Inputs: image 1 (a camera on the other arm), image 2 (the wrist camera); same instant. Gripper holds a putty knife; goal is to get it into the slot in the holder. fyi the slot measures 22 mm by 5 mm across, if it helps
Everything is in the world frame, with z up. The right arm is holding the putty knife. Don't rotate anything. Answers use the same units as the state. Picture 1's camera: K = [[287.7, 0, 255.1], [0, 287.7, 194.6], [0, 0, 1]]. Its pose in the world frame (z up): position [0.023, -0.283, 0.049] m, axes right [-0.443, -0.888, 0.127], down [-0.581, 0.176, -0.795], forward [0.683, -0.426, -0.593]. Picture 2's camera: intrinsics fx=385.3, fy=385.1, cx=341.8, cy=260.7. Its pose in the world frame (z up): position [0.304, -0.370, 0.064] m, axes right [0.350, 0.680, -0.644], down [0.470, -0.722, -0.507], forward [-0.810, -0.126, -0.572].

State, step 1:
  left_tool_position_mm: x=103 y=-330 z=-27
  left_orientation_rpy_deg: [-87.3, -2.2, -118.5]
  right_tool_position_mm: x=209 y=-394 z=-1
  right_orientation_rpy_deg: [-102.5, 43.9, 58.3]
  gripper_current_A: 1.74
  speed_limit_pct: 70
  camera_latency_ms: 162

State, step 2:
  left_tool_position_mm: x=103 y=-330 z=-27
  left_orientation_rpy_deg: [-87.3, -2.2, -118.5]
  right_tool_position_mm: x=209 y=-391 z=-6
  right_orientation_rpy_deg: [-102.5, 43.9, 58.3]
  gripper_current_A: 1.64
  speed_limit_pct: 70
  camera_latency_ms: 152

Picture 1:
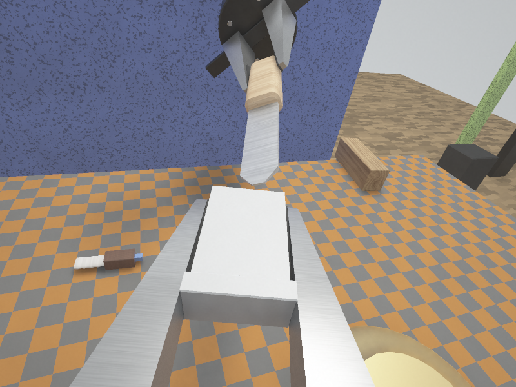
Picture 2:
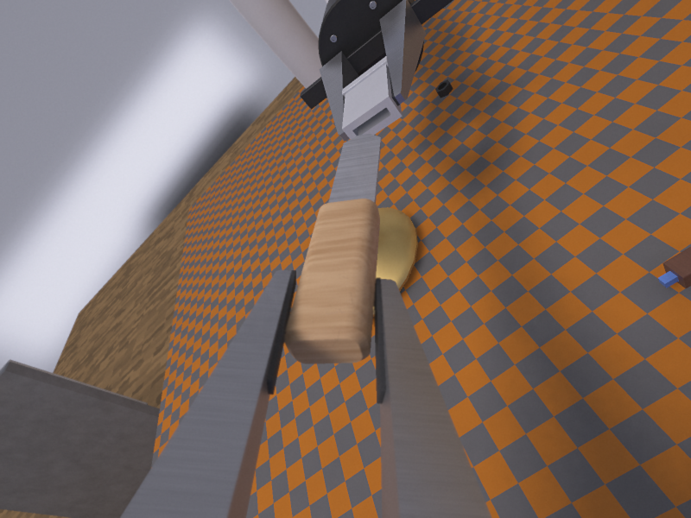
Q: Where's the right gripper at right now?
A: x=209 y=-391 z=-6

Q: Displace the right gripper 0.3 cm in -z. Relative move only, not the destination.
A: x=0 y=0 z=-3

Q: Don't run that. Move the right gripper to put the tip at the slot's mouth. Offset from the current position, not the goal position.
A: x=-7 y=9 z=-2

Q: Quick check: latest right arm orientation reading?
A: [-102.5, 43.9, 58.3]
